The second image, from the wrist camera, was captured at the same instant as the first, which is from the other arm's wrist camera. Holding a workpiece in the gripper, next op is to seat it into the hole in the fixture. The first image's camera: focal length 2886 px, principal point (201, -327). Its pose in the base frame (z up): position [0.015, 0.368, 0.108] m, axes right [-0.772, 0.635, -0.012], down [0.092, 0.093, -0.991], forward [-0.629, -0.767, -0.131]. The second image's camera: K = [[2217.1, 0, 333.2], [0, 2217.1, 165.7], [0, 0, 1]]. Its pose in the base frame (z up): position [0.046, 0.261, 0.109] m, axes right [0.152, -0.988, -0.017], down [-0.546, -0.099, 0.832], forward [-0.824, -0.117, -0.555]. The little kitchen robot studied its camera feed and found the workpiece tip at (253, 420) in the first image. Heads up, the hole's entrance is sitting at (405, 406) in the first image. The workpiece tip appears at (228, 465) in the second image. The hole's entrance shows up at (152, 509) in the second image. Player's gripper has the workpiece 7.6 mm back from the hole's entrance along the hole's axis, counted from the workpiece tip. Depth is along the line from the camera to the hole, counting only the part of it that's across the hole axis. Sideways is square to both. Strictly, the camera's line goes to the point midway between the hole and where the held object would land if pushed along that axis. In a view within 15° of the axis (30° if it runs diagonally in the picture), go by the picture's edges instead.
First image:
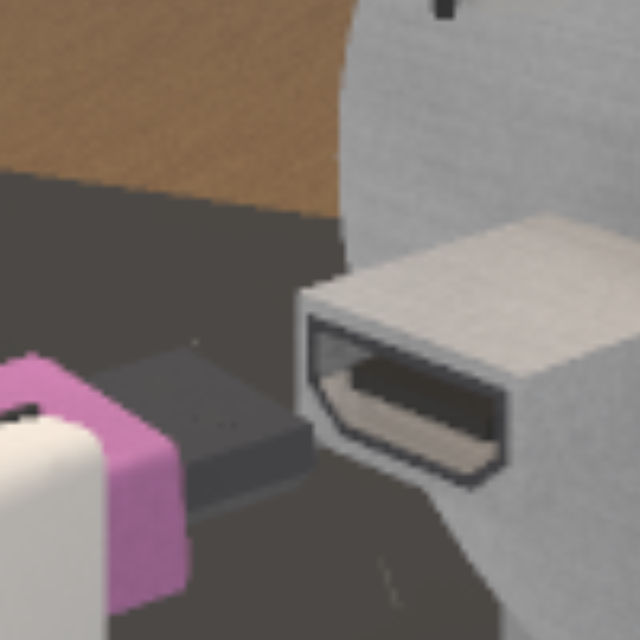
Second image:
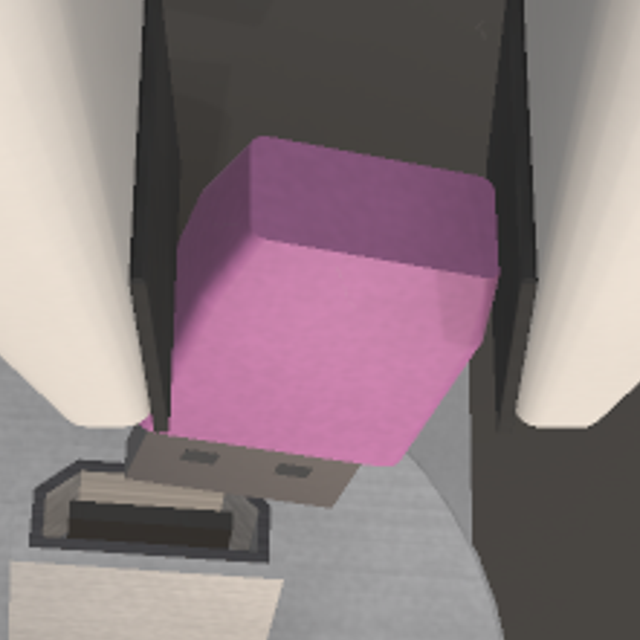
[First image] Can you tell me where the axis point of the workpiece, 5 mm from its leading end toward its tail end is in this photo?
(176, 444)
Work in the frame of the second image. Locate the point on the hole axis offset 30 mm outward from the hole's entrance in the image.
(186, 288)
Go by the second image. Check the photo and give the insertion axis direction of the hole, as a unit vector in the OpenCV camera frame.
[-0.13, 0.55, 0.83]
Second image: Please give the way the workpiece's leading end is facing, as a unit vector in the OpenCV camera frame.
[-0.31, 0.58, 0.75]
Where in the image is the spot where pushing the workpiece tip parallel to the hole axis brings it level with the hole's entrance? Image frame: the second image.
(218, 513)
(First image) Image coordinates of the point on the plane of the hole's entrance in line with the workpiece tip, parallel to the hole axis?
(350, 386)
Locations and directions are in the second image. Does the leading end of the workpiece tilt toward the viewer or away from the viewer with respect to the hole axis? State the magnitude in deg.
toward, 6°
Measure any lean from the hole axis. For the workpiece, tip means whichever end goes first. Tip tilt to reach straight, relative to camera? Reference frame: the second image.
6° away from the camera.
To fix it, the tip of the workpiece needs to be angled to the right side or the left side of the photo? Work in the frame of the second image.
It needs to be angled to the right side.
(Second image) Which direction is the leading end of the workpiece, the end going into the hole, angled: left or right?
left
